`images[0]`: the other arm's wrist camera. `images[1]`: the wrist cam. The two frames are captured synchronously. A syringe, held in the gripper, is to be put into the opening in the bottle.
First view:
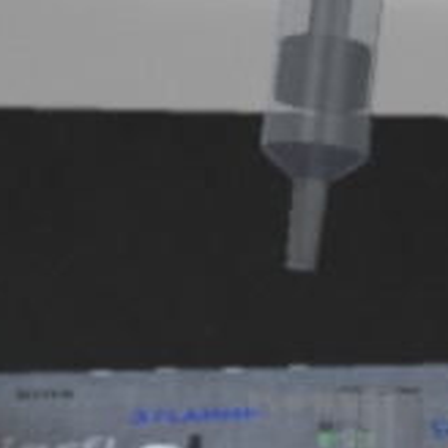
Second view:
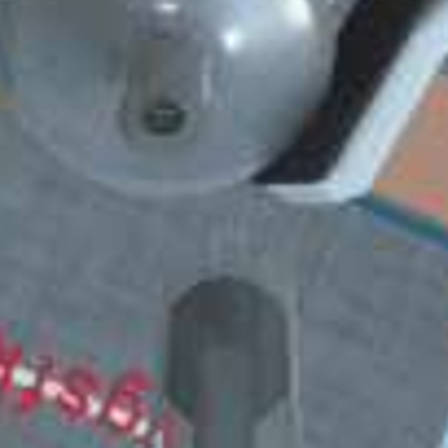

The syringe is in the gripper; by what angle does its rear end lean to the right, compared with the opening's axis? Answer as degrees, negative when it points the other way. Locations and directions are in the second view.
-1.2
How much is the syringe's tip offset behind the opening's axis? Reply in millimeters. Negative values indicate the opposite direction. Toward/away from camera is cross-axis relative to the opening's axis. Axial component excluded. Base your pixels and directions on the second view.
5.5
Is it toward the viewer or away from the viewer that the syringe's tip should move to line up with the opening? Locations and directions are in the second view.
Toward
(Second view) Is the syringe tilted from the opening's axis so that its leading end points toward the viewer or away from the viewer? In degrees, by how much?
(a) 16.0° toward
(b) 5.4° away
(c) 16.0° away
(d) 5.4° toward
b
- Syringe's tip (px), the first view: [300, 267]
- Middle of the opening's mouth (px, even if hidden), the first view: [378, 390]
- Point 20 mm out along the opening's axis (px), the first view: [382, 190]
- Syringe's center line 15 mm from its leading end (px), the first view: [317, 124]
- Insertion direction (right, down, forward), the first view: [-0.02, 0.93, -0.36]
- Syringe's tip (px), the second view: [228, 238]
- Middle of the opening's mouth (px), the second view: [162, 117]
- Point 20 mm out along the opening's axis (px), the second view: [157, 229]
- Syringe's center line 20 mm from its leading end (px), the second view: [226, 349]
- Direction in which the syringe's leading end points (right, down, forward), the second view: [0.01, -0.26, 0.96]
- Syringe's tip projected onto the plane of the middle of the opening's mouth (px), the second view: [227, 171]
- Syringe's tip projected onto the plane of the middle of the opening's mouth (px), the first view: [295, 389]
